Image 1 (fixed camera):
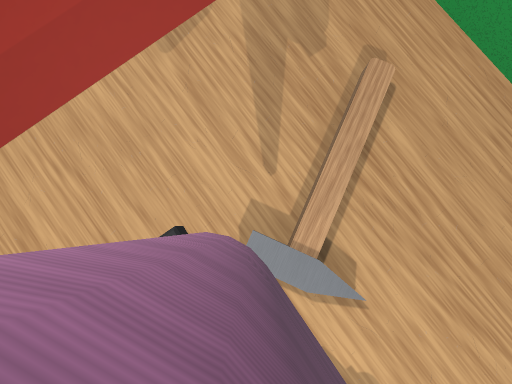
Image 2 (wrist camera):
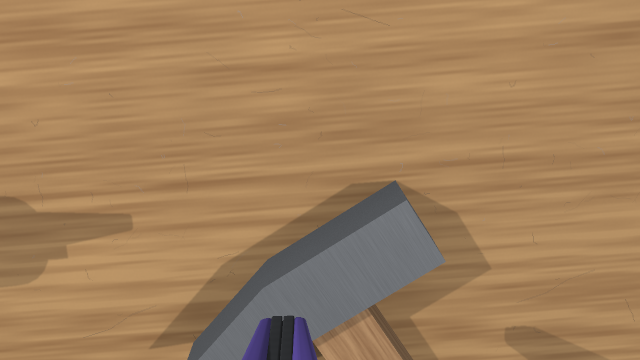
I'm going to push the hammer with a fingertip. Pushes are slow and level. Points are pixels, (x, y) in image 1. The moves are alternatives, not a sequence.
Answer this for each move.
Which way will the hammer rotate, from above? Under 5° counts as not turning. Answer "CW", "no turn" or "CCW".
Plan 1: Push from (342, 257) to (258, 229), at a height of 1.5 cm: CCW
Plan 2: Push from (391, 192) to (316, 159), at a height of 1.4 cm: CCW
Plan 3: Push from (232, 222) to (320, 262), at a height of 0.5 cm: no turn
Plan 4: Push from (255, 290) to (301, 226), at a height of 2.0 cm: CW
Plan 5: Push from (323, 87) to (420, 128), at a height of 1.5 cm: CW
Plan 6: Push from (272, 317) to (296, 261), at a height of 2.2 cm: no turn
